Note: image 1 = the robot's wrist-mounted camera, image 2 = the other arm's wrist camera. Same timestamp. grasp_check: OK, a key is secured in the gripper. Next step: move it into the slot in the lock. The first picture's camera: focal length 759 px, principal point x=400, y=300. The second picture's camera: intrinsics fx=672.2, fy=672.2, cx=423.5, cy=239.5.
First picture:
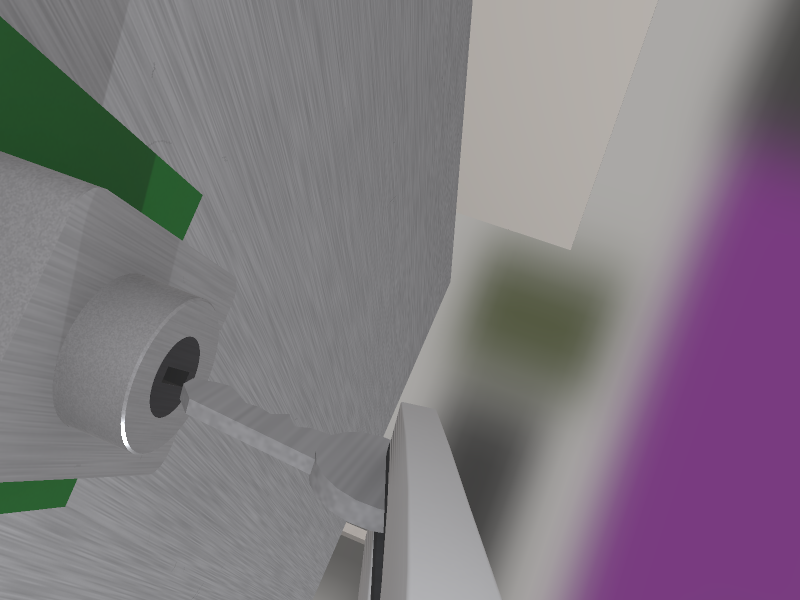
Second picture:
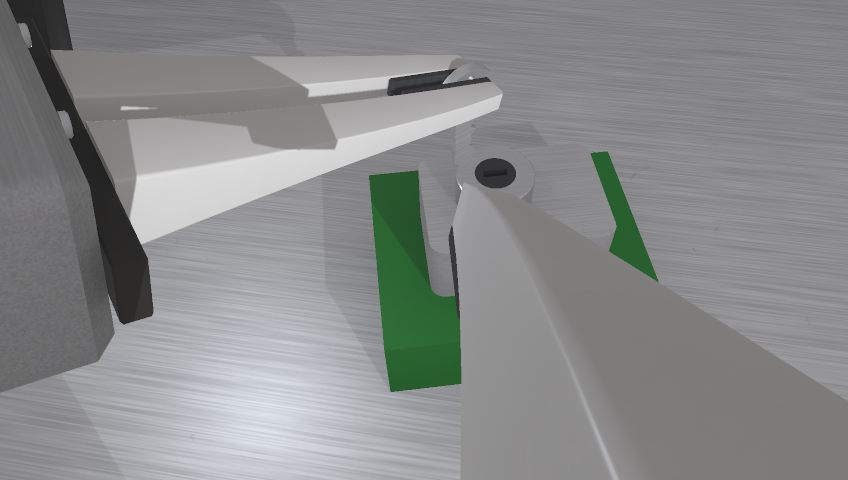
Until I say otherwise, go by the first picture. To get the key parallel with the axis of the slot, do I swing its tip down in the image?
Yes
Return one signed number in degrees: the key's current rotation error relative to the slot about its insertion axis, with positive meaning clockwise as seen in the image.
-26
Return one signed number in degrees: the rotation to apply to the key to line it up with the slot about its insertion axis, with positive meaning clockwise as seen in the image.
26
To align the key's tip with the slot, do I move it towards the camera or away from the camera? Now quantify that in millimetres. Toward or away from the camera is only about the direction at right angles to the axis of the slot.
Away, 12 mm
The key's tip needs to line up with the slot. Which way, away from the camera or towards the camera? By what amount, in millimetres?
Away, 12 mm
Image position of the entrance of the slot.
x=175, y=377
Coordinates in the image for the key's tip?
x=186, y=388
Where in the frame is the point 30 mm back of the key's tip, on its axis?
x=364, y=473
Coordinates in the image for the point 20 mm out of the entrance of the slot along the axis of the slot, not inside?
x=282, y=420
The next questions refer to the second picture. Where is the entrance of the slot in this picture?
x=495, y=173
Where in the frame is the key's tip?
x=463, y=162
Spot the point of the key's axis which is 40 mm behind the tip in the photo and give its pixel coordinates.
x=466, y=72
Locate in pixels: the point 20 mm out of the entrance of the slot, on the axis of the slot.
x=499, y=131
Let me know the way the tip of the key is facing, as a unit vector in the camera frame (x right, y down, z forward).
[0.02, 0.56, 0.83]
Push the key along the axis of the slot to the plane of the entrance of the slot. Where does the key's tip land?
x=462, y=177
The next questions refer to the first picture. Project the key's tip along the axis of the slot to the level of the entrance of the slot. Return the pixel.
x=143, y=370
